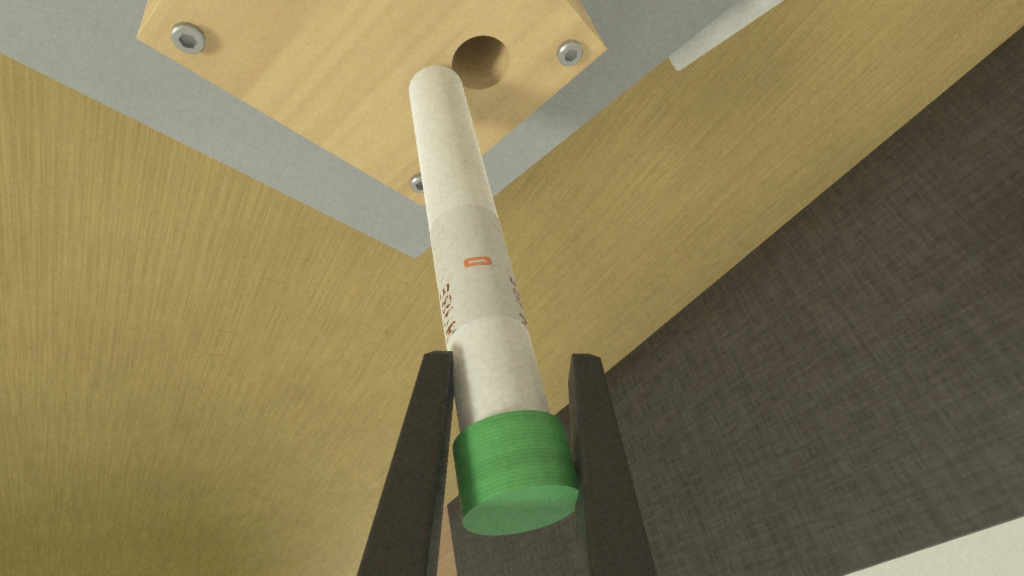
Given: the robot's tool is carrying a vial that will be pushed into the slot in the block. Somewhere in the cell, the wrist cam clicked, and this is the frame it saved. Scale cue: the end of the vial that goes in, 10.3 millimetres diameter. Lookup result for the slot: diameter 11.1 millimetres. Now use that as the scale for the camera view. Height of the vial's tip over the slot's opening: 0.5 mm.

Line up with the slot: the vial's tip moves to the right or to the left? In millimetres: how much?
9.5 mm right

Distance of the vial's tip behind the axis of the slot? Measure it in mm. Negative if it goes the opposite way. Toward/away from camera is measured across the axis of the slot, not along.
2.1

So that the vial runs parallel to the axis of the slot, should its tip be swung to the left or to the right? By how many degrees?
0°

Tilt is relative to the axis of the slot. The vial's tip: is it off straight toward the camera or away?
Away, by 5°.

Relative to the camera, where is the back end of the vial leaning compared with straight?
Toward the camera

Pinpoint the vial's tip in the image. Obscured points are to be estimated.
(435, 88)

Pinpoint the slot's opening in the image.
(481, 63)

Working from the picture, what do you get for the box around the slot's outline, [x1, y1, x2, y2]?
[452, 35, 509, 89]

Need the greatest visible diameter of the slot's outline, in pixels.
59

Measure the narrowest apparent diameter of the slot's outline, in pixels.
52

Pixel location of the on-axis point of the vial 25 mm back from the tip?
(452, 168)

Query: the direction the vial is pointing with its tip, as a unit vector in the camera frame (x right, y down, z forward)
[-0.19, -0.74, 0.64]

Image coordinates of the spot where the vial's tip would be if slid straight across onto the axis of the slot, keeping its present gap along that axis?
(481, 65)

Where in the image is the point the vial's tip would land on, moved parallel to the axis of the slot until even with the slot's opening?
(435, 86)
